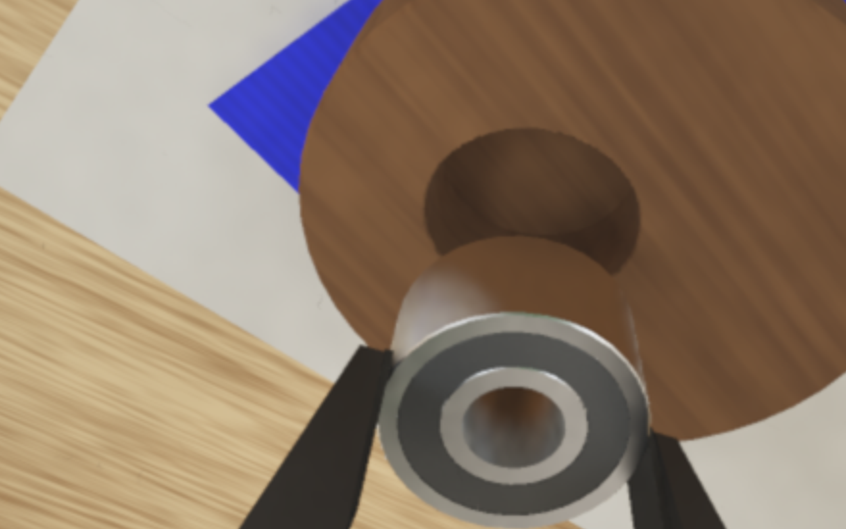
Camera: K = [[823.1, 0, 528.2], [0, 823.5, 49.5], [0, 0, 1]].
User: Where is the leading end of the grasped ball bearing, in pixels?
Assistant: [515, 338]
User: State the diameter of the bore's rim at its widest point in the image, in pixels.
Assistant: 216 px
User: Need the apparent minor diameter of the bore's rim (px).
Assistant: 168 px
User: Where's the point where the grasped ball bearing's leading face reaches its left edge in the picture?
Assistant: [396, 328]
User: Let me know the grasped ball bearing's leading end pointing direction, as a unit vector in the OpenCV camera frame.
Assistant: [0.00, -0.34, 0.94]
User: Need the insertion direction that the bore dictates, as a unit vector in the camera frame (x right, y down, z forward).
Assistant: [0.08, -0.47, 0.88]
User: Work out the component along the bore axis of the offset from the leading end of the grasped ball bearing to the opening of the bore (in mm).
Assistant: 24 mm
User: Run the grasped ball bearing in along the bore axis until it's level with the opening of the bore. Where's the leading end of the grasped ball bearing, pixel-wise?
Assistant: [526, 248]
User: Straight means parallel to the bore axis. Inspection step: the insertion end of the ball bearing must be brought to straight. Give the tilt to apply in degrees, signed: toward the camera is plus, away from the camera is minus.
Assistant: 8.9°
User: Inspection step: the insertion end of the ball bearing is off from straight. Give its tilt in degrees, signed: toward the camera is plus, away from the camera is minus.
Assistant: -8.9°
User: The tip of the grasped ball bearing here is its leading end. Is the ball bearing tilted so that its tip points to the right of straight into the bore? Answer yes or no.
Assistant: no
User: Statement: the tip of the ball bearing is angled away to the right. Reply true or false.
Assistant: false
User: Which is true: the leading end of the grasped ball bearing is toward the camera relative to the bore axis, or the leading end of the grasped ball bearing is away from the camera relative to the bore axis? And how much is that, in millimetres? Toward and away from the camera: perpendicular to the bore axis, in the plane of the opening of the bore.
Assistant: away, 8 mm
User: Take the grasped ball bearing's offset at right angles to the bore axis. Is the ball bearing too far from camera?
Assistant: Yes
